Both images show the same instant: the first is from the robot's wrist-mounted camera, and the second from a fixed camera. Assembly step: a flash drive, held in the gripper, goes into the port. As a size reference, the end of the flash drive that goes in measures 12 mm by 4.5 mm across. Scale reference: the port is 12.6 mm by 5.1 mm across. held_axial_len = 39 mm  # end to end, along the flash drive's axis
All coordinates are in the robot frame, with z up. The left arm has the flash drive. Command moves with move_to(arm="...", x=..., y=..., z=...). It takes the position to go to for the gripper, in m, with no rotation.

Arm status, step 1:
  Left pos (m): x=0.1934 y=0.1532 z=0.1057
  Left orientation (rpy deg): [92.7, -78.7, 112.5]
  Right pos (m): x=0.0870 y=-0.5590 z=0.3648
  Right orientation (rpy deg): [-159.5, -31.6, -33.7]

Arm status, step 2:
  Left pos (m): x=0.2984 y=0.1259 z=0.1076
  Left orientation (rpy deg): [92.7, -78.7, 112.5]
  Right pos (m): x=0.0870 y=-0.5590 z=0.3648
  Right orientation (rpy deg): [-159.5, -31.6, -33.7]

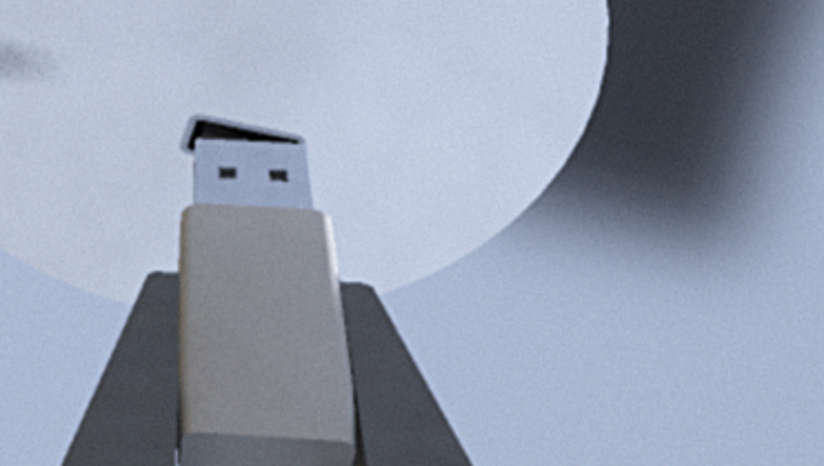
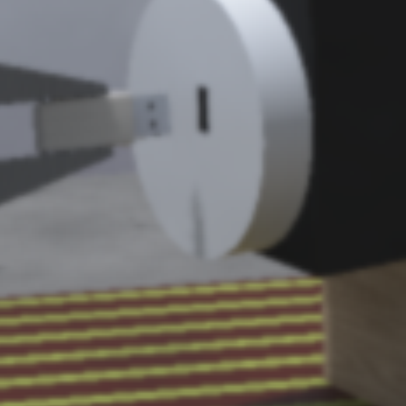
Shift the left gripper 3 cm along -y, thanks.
move_to(arm="left", x=0.2984, y=0.0959, z=0.1076)
